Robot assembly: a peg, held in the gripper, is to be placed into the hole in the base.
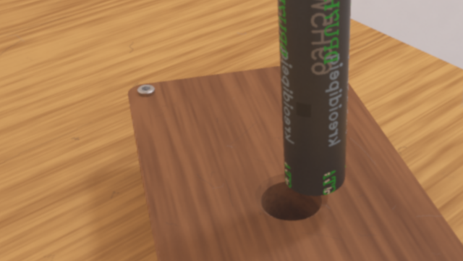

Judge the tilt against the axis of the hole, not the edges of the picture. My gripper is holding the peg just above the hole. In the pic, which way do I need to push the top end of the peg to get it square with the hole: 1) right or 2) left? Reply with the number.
1
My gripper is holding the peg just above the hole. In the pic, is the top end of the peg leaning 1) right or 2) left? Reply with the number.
2
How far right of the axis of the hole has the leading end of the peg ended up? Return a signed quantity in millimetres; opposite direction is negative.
5.5
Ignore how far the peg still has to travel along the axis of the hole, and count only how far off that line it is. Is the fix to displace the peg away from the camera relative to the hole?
Yes
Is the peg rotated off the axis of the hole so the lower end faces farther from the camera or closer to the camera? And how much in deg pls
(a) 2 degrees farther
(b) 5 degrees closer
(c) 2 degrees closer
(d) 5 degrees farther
a
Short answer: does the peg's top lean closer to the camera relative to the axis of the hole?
Yes
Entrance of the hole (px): (291,195)
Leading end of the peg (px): (314,175)
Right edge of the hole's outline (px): (322,196)
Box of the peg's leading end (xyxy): [284, 156, 345, 195]
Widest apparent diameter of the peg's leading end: 60 px
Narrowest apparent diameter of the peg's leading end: 39 px
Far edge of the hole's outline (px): (292,176)
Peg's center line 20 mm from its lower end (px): (314,103)
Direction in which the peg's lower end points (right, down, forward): [0.00, 0.78, 0.63]
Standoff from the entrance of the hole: 10.6 mm
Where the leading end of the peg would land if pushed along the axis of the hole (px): (313,210)
